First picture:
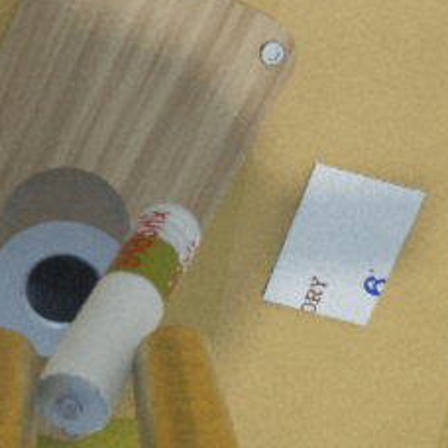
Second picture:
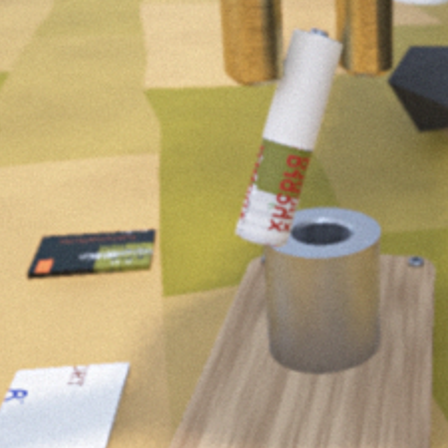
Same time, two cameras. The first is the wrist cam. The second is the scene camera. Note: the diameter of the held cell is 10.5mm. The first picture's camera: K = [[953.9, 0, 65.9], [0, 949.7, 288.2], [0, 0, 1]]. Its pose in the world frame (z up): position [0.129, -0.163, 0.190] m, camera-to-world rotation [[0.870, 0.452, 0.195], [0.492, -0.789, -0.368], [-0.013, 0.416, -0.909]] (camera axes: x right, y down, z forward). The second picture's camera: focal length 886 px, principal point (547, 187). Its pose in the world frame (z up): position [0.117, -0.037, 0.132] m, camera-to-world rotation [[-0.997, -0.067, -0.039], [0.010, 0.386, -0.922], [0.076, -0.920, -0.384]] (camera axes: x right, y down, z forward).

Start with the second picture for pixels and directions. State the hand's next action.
Swing the held cell's tail end 17° to the left and 17° nearer to the camera, pivoting on its tip. Shift the held cell 13 mm to the right and 19 mm further from the camera. Then push it straight in.

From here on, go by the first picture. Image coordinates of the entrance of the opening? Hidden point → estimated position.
(62, 291)

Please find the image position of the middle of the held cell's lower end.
(169, 229)

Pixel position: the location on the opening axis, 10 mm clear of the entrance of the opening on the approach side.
(61, 317)

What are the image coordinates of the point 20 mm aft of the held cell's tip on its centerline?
(130, 298)

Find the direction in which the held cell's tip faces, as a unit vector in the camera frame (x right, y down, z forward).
[0.37, -0.55, 0.75]

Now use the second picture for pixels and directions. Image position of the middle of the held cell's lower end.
(260, 239)

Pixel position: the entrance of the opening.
(322, 231)

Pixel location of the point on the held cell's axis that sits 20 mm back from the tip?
(287, 147)

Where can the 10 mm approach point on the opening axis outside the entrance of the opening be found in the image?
(321, 192)

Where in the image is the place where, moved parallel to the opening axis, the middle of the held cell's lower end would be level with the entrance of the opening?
(262, 273)

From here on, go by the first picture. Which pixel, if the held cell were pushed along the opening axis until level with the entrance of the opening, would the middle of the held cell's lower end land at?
(165, 212)
